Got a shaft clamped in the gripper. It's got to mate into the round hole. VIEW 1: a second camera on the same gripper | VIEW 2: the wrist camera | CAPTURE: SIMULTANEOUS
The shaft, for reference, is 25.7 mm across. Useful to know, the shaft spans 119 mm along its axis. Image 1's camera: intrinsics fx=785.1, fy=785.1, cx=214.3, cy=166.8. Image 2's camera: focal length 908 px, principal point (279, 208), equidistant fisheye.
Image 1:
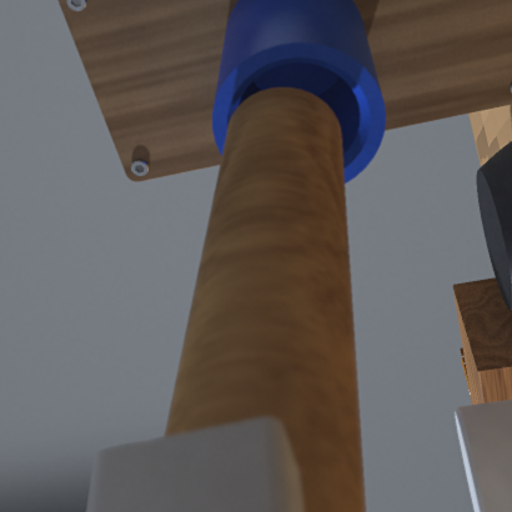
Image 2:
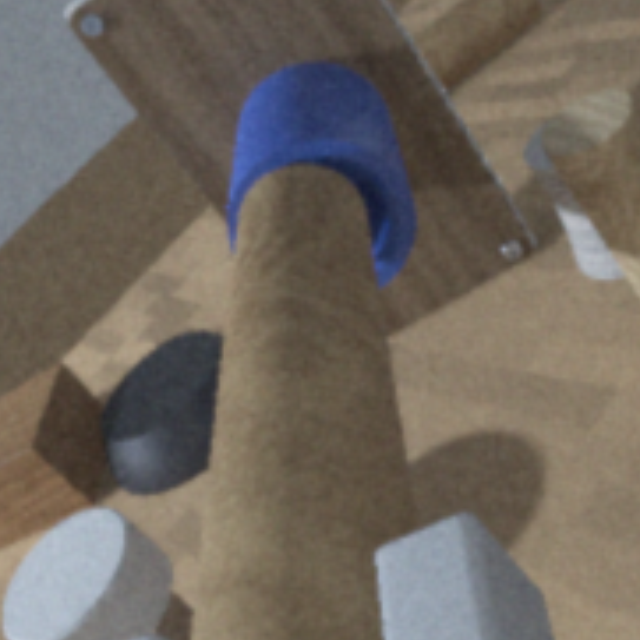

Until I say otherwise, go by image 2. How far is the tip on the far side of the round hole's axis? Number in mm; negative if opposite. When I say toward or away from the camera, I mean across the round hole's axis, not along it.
-2.2

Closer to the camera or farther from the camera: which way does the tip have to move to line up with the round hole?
farther

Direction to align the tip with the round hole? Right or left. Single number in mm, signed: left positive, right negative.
-3.9

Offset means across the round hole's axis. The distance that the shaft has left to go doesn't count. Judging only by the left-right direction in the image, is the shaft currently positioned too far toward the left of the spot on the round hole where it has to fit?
Yes

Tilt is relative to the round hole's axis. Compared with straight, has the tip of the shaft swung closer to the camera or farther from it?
farther

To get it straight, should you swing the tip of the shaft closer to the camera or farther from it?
closer
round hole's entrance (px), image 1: (298, 123)
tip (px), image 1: (283, 139)
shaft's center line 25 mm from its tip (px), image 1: (279, 199)
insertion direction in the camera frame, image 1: [0.07, -0.51, 0.86]
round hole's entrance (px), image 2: (322, 227)
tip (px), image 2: (302, 223)
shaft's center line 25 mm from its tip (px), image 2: (304, 285)
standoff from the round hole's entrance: 1.7 mm
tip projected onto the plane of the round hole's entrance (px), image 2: (302, 219)
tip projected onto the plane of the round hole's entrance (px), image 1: (283, 136)
